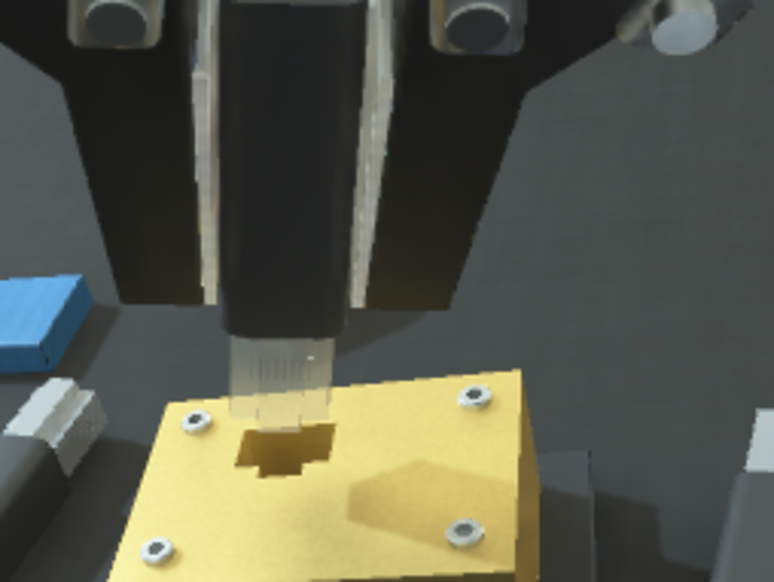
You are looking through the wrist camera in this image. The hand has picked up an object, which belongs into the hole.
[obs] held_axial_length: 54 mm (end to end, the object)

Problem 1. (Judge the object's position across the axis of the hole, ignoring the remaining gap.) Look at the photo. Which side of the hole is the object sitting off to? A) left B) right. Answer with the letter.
B

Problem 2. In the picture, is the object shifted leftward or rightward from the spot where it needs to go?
It's shifted rightward.

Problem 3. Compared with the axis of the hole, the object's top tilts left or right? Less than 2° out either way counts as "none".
right

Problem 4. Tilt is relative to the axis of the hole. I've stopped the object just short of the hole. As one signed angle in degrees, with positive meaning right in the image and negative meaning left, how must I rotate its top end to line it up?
-13°

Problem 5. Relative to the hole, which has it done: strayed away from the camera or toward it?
toward

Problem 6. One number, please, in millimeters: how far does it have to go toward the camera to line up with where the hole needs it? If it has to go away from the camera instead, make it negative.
-3.9 mm

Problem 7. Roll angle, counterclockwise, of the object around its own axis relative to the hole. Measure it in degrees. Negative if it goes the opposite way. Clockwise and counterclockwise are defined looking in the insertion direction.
8

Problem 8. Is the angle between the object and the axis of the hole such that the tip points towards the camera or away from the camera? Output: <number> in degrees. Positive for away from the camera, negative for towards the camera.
9

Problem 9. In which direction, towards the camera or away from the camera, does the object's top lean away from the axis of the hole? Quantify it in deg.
9° towards
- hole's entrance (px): (285, 445)
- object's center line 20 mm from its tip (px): (284, 269)
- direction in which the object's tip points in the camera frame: [0.00, 0.70, 0.72]
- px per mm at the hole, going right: 7.9
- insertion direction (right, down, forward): [0.26, 0.75, 0.61]
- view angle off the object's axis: 46°
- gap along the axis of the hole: 9.8 mm
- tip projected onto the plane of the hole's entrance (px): (298, 461)
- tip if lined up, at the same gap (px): (267, 385)
